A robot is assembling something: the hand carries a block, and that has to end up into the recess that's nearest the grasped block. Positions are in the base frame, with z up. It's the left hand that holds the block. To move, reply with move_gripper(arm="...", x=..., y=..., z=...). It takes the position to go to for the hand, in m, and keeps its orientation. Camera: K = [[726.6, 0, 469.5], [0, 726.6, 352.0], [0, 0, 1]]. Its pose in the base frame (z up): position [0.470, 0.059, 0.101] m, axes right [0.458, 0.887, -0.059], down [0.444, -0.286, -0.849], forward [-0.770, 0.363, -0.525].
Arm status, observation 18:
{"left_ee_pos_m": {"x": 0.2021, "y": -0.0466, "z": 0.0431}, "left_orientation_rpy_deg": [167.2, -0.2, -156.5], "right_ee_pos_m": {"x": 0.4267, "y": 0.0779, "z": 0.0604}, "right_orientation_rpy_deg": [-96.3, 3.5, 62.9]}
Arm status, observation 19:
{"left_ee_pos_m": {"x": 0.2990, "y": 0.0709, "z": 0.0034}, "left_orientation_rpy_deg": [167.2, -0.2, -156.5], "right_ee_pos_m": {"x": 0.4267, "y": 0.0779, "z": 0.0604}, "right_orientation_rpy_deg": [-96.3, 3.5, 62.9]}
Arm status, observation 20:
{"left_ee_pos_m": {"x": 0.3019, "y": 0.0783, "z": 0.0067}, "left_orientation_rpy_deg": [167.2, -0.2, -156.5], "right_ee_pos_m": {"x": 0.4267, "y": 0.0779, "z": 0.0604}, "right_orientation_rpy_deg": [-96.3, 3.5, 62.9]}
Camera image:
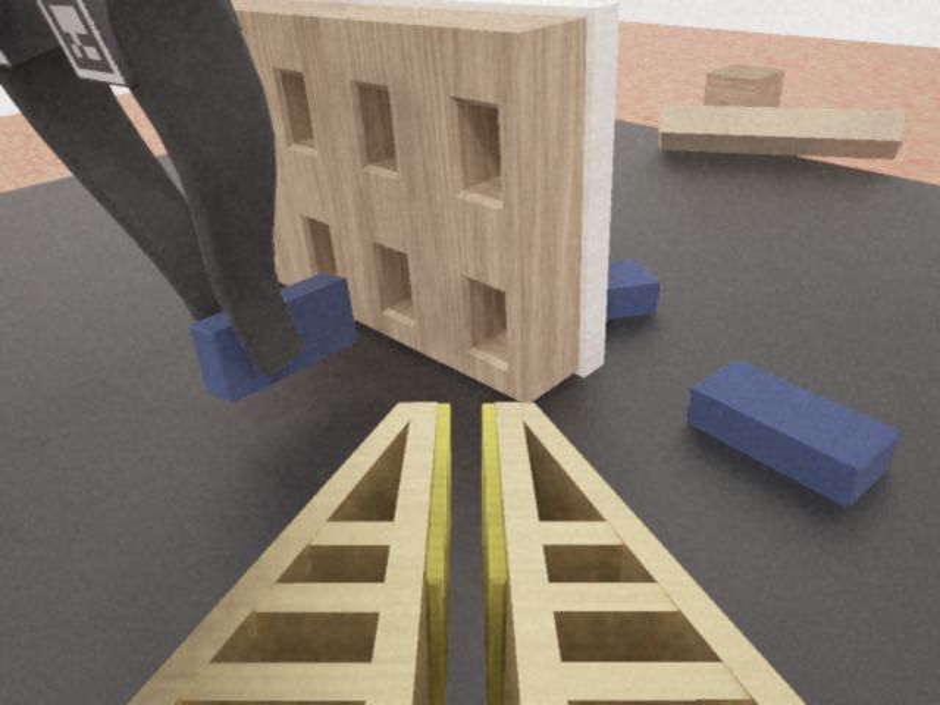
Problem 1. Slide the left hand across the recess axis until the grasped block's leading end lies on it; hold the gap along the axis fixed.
move_gripper(arm="left", x=0.3039, y=0.0789, z=0.0070)
